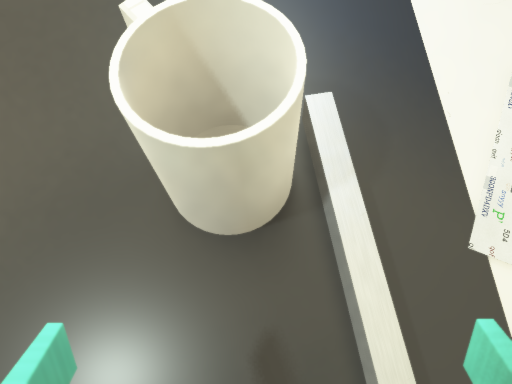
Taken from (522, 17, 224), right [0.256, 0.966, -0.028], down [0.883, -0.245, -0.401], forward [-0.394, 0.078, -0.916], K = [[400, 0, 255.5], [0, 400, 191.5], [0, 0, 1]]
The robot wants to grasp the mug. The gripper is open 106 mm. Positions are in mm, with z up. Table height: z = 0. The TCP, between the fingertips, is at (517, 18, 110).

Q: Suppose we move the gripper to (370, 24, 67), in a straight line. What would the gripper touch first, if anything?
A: Nothing

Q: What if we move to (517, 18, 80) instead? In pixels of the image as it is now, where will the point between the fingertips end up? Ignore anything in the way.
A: (267, 349)

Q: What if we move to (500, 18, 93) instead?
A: (253, 291)
